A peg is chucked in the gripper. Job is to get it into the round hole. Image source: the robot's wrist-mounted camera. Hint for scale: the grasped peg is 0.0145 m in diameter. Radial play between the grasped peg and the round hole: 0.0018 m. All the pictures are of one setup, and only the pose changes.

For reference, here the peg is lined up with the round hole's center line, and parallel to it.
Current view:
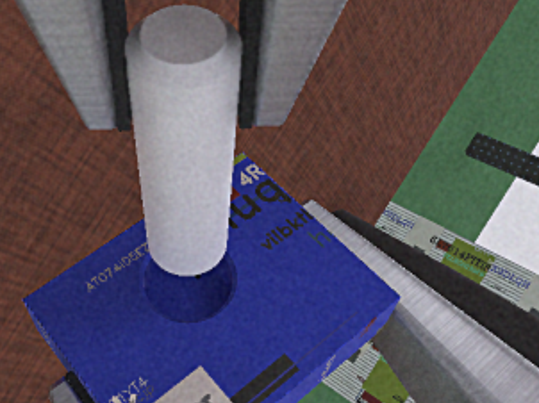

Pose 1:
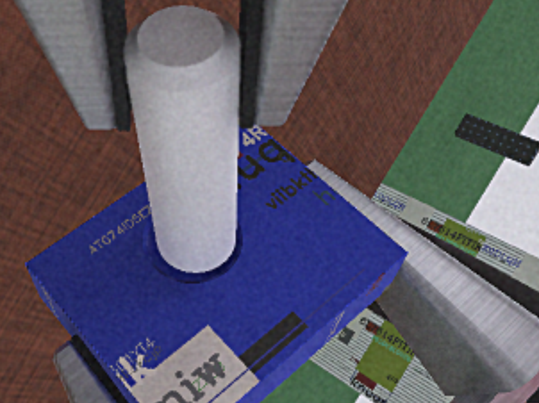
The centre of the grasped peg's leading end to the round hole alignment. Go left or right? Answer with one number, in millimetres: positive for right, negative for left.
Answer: -1
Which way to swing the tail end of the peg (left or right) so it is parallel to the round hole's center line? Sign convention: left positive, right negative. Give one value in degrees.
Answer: -2

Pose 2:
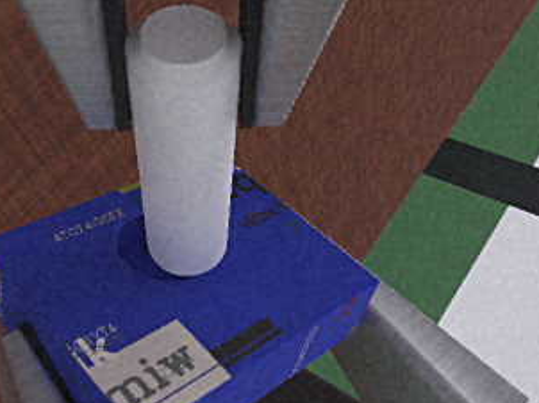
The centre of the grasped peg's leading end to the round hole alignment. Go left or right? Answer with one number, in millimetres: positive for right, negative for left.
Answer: -4
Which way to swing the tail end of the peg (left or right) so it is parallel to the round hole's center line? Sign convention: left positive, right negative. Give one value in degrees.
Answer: -7

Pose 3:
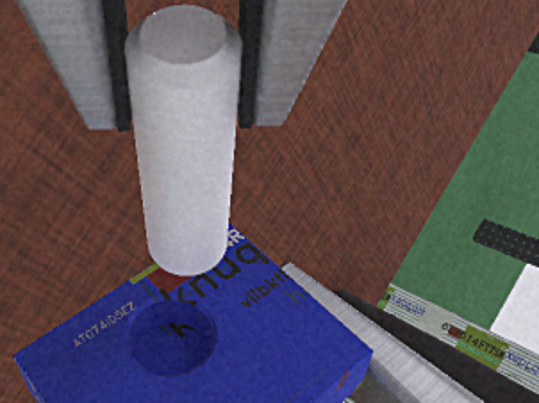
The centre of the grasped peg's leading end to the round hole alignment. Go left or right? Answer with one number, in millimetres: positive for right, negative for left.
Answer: -4
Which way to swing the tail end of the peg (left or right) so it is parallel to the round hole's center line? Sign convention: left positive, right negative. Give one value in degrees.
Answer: 0
